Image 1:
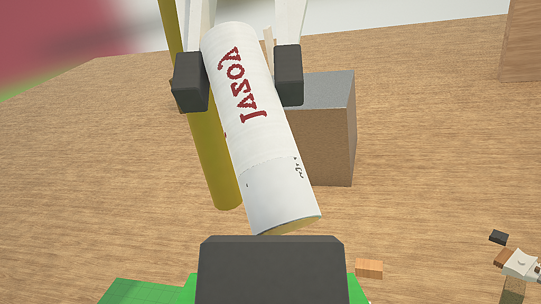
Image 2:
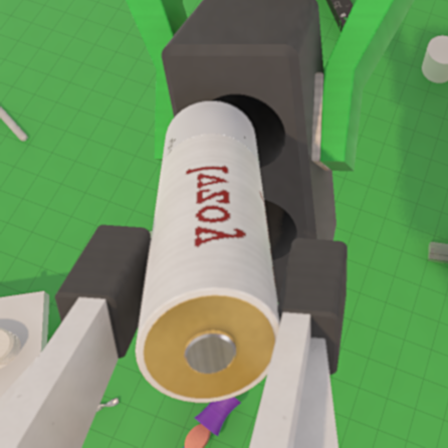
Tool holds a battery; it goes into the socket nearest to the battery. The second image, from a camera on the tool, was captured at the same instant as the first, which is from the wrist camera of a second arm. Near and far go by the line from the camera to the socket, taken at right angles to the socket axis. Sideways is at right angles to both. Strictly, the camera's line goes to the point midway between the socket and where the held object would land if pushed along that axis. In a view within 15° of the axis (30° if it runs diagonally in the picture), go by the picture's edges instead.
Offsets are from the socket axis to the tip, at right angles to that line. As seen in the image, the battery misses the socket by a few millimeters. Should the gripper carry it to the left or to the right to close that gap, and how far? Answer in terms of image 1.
To the left, 5.7 mm
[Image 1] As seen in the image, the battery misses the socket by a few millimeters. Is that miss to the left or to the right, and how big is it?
To the right, 5.7 mm
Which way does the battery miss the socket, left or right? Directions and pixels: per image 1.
right
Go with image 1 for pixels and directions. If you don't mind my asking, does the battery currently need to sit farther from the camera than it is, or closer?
farther
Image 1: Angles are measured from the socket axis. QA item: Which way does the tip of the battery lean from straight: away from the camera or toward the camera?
The tip leans 7° away from the camera.
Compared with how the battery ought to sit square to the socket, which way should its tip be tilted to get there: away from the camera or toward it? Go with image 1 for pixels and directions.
Toward it
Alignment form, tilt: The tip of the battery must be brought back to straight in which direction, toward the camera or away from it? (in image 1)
The tip must be brought back 7° toward the camera.
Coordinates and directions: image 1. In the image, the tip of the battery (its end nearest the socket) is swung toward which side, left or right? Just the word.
right
